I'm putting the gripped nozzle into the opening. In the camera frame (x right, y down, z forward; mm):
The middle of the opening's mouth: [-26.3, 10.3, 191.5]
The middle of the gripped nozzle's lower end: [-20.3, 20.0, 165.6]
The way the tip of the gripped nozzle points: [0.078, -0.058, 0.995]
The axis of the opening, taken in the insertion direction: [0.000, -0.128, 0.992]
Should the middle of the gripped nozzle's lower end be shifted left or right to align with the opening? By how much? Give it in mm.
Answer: 6.1 mm left

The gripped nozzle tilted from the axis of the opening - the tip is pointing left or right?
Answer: Right

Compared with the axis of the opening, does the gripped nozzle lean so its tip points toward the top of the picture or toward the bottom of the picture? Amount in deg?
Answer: 4.0 degrees down

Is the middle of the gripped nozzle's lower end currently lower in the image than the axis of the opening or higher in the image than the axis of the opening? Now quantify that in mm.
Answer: 6.2 mm lower
